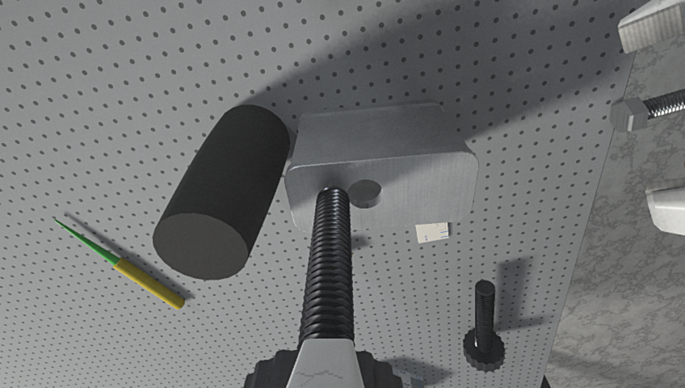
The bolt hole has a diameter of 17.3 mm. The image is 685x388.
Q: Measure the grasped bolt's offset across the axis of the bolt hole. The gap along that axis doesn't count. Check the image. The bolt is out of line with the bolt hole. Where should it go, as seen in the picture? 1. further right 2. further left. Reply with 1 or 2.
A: 1
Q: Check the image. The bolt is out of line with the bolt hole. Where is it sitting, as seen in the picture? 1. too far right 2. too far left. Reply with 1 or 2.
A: 2
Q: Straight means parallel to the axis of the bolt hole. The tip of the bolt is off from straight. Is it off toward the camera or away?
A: away
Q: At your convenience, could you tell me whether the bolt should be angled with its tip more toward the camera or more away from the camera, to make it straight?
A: Toward
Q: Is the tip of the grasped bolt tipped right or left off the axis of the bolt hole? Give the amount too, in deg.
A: 0°
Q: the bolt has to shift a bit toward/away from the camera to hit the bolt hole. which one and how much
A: away, 0.9 mm
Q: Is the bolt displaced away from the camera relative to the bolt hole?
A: No
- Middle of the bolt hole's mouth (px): (365, 194)
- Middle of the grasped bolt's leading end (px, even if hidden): (333, 199)
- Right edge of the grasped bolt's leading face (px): (348, 199)
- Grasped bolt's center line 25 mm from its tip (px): (331, 232)
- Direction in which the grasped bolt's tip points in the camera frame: [0.00, -0.51, 0.86]
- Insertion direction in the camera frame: [-0.01, -0.57, 0.82]
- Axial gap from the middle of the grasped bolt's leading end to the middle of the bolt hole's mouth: 4.5 mm
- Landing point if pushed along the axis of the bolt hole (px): (333, 194)
